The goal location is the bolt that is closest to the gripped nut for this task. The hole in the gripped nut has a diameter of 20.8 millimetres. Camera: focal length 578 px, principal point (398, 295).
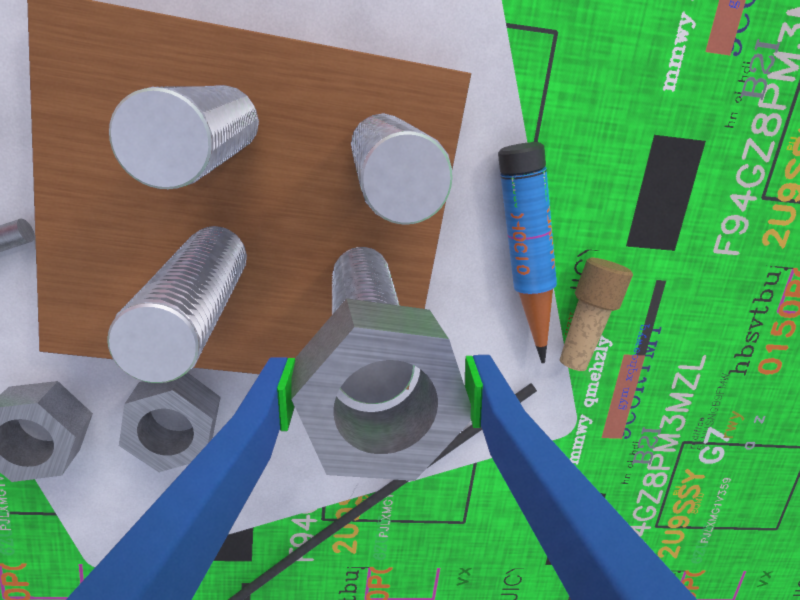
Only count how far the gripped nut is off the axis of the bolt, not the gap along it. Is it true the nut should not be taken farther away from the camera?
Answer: No
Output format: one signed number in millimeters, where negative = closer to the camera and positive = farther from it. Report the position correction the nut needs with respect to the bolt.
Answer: 1.9
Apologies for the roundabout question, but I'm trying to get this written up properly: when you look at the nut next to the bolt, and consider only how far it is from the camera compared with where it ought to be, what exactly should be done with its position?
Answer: Move it farther from the camera
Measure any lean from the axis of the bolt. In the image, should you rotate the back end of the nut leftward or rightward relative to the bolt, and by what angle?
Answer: Leftward, 4.3°
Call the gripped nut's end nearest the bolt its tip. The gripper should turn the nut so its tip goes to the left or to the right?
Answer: So the tip goes to the right.
